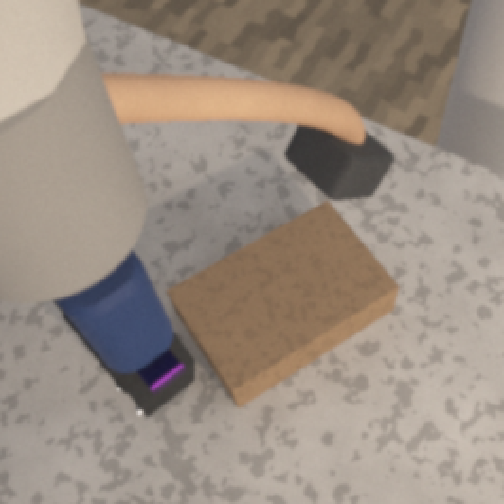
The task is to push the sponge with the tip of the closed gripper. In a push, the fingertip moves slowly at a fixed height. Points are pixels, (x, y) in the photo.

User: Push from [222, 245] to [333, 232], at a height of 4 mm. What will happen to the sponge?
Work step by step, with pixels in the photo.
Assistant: In the photo, it goes mostly right.
The center of mass is at [284, 300]. Projected to the push's height, it's at [285, 308].
The push's line passes above the center of mass.
Pushing right, above the center of mass, turns it clockwise.
Answer: It slides, and turns clockwise by about 15° (seen from above).
